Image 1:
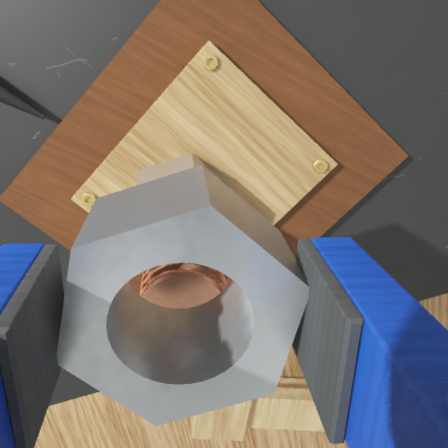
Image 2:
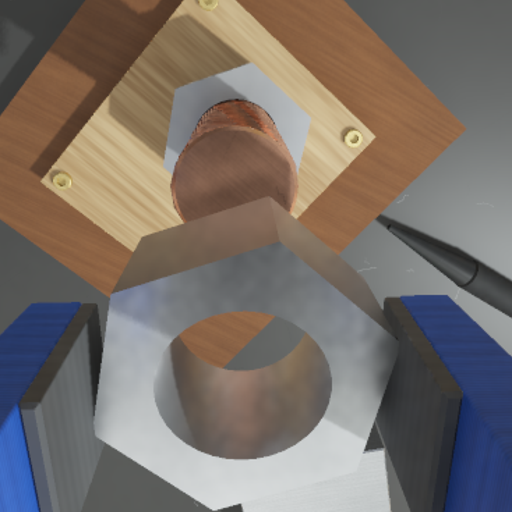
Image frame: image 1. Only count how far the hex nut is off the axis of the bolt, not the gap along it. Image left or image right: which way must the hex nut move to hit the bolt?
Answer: Image right

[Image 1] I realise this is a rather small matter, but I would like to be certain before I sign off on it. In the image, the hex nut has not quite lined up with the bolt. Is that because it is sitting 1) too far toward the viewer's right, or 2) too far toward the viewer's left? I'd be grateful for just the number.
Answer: 2

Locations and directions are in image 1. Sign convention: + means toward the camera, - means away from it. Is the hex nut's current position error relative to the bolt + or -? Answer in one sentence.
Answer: The error is +.

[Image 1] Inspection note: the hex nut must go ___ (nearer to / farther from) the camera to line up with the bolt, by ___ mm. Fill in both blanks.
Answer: Farther from, 20.3 mm
